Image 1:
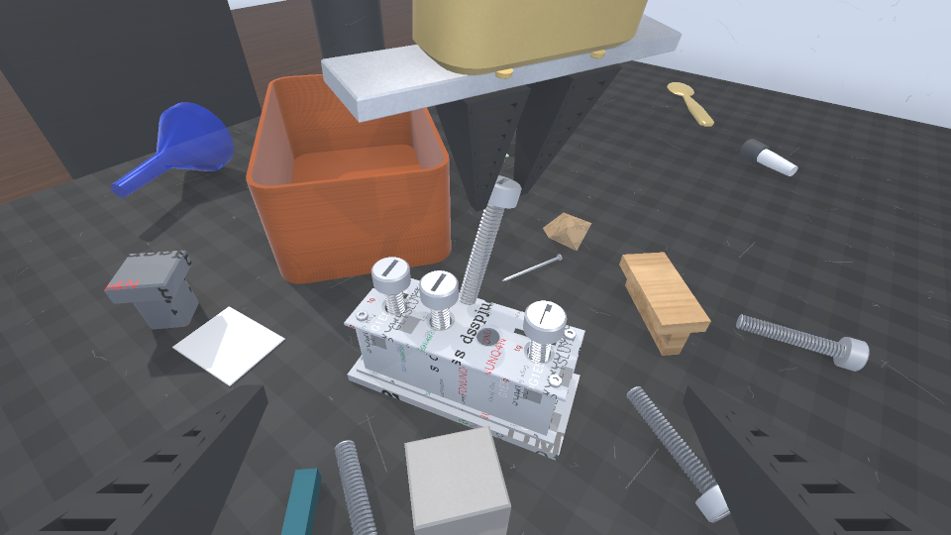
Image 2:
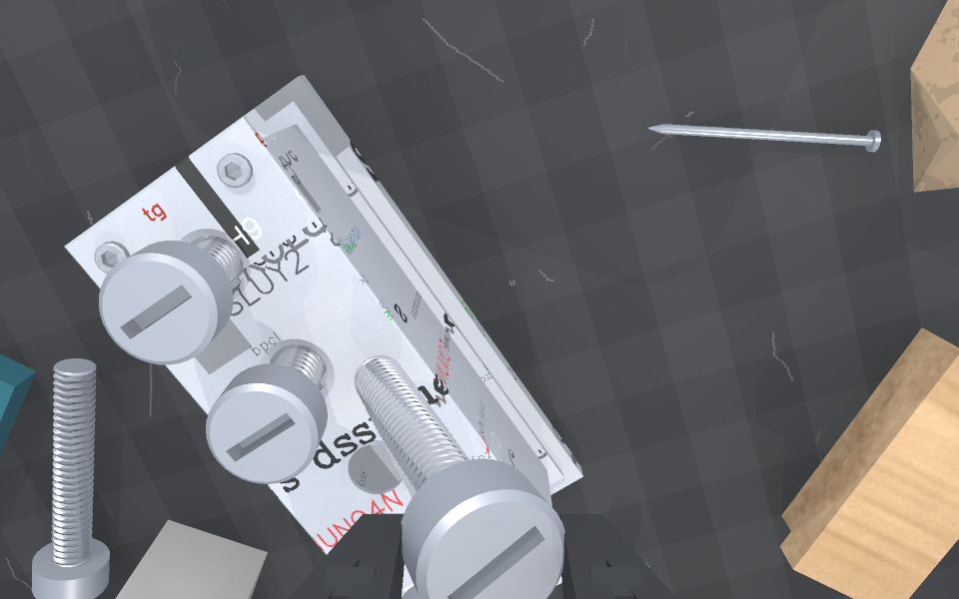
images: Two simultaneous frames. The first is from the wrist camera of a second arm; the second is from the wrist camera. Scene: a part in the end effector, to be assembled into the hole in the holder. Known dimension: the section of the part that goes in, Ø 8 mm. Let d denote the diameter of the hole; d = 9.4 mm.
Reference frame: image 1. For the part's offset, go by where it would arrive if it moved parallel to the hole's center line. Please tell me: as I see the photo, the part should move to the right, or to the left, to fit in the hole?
To the right
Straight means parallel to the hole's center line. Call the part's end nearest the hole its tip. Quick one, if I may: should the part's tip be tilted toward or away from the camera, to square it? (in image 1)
Away
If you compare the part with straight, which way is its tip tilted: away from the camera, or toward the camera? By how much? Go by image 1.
Toward the camera, 14 degrees
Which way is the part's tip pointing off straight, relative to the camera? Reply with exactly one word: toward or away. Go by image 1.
toward
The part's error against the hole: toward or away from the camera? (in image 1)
Away
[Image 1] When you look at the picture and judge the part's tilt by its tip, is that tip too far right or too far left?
The tip is too far left.
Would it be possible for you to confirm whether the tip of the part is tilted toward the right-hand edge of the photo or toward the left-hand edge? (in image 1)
It is tilted toward the left-hand edge.
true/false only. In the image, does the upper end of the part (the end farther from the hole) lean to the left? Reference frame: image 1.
false
